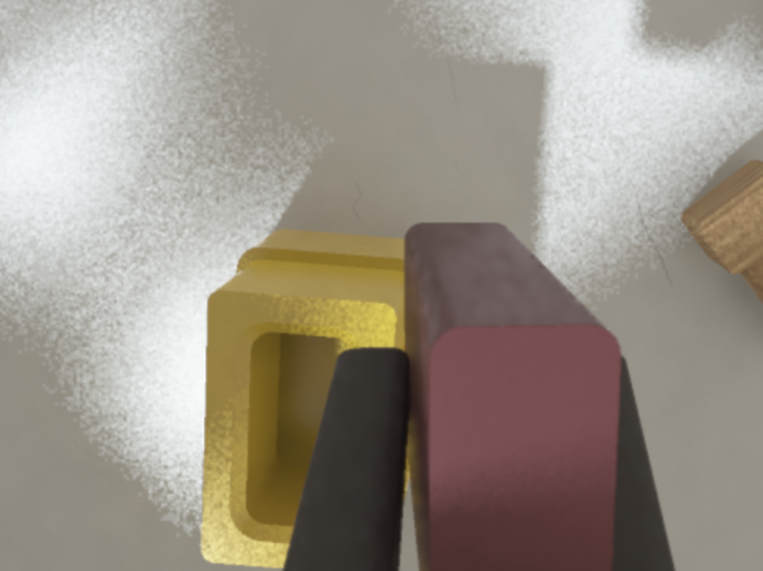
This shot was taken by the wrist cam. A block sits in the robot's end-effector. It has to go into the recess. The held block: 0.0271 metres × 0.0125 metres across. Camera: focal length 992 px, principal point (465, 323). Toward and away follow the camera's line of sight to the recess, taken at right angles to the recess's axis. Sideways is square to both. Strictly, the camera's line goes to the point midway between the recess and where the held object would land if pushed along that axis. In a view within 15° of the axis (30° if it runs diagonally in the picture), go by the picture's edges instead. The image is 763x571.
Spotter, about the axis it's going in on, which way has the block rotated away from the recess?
Counterclockwise
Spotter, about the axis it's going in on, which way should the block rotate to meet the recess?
Clockwise
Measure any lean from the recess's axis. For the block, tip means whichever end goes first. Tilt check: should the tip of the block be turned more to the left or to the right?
right
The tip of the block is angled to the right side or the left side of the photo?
It is angled to the left side.
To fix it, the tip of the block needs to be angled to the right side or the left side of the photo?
It needs to be angled to the right side.
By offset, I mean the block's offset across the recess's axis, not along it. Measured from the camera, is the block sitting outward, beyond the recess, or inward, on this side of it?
Inward
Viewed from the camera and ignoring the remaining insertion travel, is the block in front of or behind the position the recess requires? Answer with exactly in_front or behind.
in_front
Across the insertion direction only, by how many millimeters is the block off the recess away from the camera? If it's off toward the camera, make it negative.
-26 mm
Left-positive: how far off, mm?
-15 mm
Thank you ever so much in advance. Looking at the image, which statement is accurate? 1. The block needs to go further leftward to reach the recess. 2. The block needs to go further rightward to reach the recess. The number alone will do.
1
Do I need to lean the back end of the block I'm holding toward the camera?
No.
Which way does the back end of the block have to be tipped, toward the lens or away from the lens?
Away from the lens
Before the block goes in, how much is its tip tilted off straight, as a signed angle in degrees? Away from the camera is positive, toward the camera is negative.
+2°
